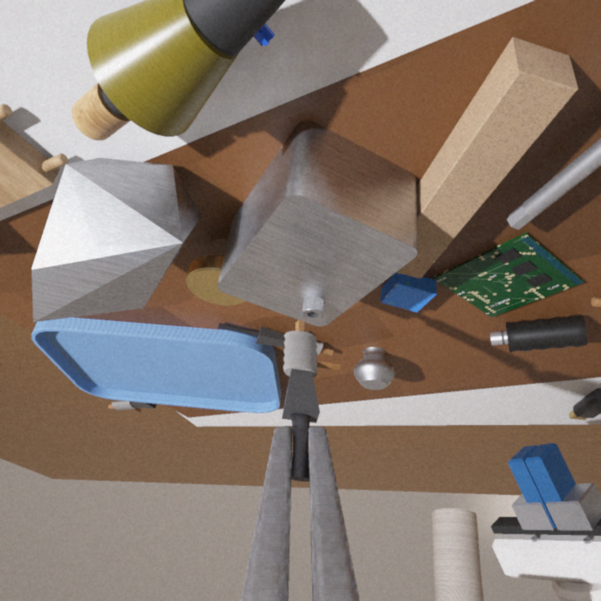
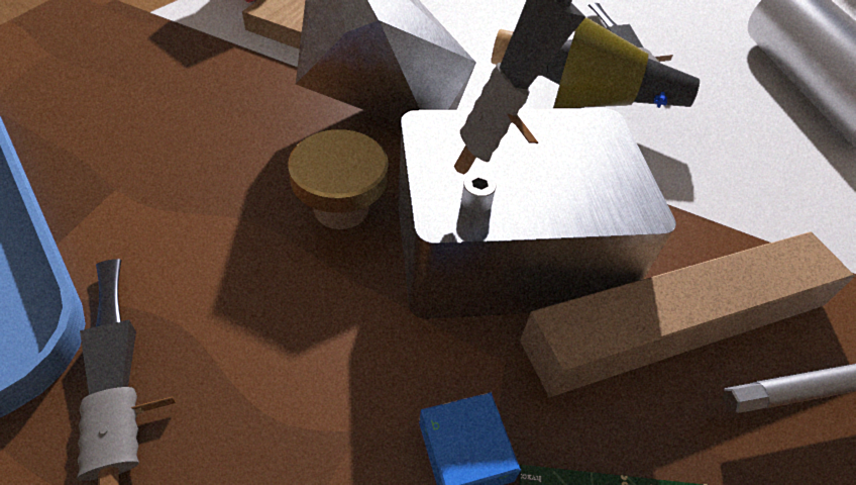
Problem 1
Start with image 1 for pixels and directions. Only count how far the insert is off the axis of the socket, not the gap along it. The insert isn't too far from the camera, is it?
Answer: Yes, it is.

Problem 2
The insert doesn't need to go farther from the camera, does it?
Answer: No, it doesn't.

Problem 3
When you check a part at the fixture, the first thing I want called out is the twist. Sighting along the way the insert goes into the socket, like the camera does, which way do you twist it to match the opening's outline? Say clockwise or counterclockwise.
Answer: clockwise

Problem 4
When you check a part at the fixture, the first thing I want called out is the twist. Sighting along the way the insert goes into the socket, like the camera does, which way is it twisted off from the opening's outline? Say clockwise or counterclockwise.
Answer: counterclockwise

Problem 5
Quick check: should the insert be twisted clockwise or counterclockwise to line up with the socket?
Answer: clockwise

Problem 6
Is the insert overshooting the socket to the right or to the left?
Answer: left

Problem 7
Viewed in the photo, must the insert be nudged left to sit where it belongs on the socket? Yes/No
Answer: No

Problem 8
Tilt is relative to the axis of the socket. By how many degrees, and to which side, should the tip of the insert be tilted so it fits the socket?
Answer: 5° to the right

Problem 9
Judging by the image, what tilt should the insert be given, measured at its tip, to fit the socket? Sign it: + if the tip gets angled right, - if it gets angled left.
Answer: 5°

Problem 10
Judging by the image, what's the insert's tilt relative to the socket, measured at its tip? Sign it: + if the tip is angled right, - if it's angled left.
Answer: -5°

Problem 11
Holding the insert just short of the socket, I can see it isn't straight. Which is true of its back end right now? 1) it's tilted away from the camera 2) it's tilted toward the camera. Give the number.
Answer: 2
